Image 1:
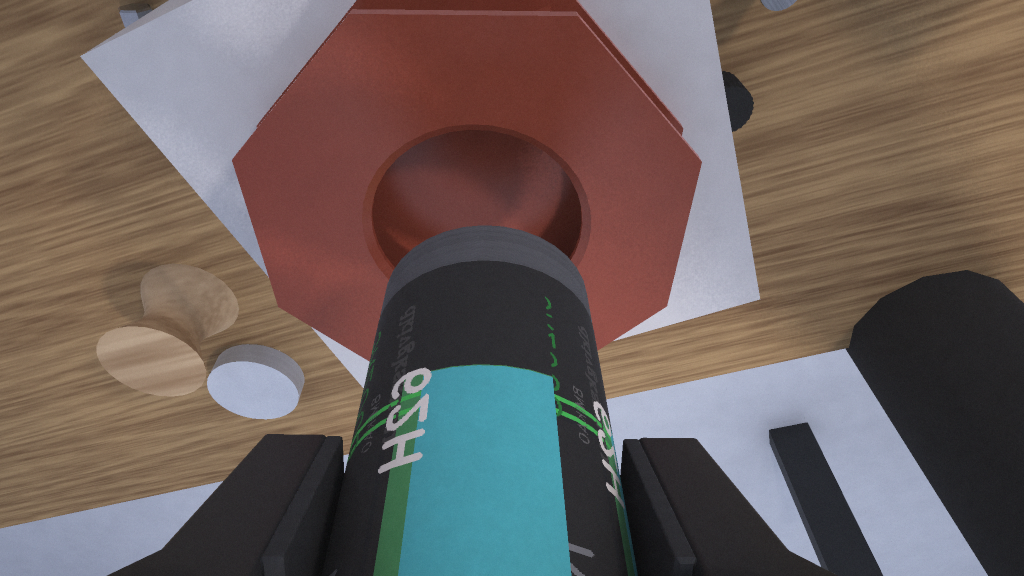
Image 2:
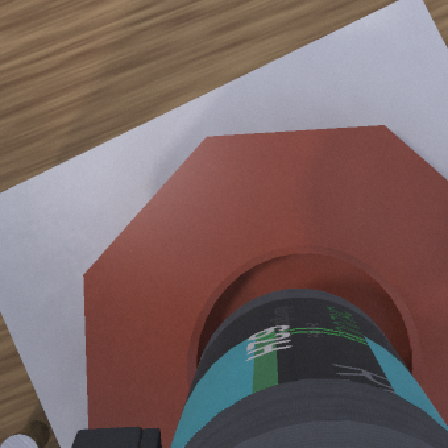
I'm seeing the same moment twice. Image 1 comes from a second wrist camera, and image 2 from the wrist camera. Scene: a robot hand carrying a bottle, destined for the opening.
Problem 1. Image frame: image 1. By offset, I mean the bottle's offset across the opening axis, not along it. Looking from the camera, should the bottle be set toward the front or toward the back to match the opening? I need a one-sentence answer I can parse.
It should be set toward the front.
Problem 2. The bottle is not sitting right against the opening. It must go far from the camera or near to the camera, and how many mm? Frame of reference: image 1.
Near to the camera, by 1 mm.
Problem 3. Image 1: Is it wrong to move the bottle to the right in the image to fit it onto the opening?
Yes
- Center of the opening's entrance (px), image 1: x=477, y=231
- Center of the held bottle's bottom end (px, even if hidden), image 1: x=486, y=303
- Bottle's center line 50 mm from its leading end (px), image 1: x=482, y=521
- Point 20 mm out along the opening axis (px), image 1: x=475, y=282
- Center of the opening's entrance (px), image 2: x=305, y=365
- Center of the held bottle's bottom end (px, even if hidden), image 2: x=298, y=393
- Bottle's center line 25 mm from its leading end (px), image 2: x=303, y=435
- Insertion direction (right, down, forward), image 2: [-0.03, 0.12, 0.99]
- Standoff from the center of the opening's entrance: 26 mm
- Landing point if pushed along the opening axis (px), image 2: x=293, y=361
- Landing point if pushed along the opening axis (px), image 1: x=488, y=235
